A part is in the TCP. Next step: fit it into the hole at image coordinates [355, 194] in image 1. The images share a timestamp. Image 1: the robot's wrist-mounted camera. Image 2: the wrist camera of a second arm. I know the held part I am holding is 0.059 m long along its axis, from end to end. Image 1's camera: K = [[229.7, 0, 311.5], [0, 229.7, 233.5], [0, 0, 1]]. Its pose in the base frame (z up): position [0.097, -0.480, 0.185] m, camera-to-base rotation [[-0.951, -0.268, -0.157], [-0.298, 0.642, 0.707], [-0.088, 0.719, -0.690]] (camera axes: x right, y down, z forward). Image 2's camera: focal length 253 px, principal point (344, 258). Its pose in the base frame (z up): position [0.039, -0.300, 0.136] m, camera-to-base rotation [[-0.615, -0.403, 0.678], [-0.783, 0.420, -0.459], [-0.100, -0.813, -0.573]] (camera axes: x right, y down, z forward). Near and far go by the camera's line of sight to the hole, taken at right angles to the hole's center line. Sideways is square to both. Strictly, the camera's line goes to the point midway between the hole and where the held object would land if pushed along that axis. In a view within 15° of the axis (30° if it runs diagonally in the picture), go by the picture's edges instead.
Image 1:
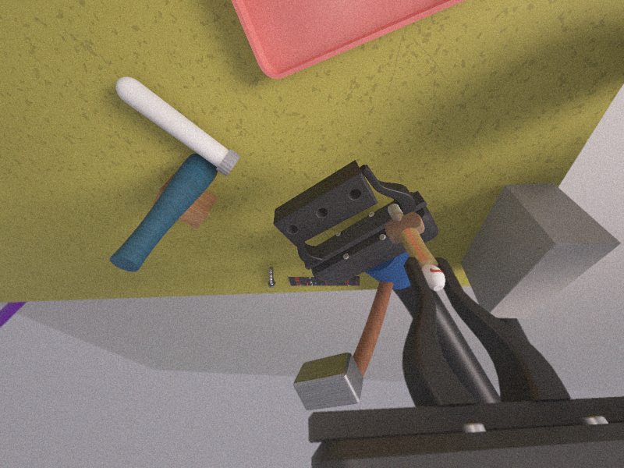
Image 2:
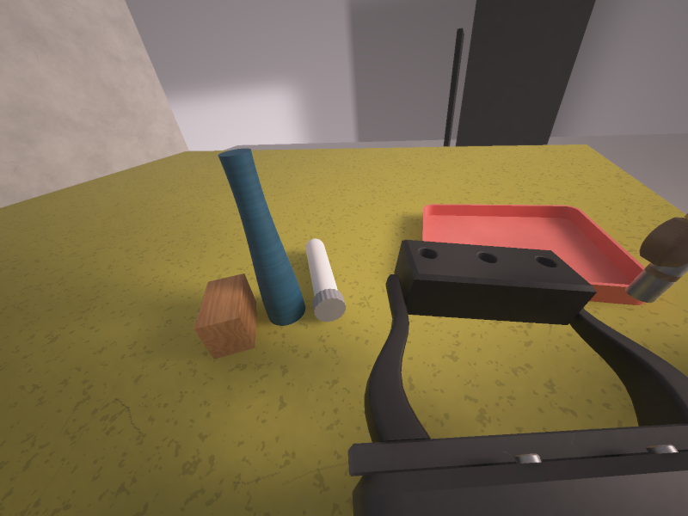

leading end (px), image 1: (392, 208)
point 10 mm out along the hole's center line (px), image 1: (358, 204)
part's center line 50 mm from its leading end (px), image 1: (428, 270)
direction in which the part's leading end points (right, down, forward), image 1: [-0.06, -0.65, 0.76]
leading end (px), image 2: (638, 295)
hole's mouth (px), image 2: (546, 261)
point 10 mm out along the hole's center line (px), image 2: (561, 239)
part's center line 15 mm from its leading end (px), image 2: (678, 256)
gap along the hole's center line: 2.9 mm
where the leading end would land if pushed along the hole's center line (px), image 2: (632, 301)
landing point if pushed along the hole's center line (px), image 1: (391, 205)

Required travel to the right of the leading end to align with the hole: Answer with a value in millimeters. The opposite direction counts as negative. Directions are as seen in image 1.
-16.3

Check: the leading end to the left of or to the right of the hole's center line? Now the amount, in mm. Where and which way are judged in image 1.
right, 16.3 mm

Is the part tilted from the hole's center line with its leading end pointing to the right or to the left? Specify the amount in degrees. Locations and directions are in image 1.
0°

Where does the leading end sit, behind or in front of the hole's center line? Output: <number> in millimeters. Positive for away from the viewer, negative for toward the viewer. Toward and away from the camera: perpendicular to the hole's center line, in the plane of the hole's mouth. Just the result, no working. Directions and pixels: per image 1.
19.5
